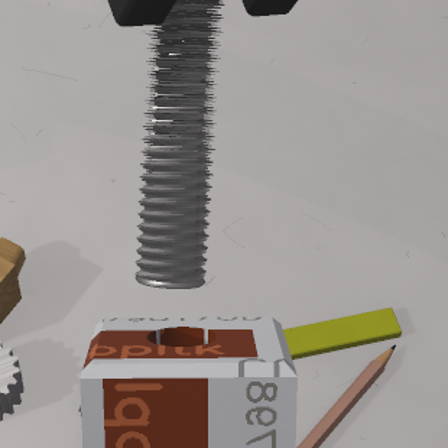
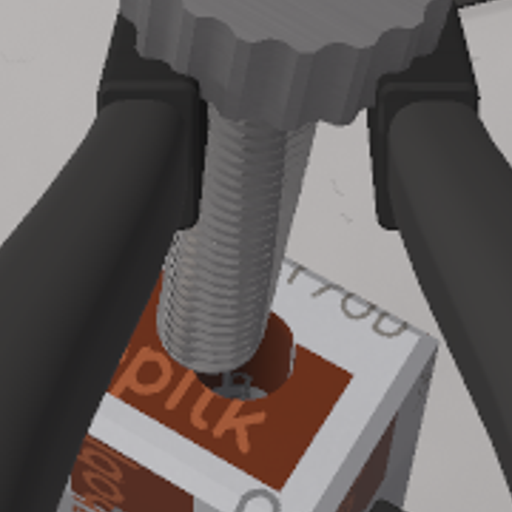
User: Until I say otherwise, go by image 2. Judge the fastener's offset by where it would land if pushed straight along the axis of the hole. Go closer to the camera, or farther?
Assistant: Farther.

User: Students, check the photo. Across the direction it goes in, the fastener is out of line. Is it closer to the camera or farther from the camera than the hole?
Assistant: Closer

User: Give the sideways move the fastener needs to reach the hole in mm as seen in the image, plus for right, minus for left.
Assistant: +4 mm

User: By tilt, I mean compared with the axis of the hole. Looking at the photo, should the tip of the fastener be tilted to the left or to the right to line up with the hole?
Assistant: To the right.

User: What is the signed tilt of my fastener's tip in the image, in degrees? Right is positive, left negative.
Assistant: -5°
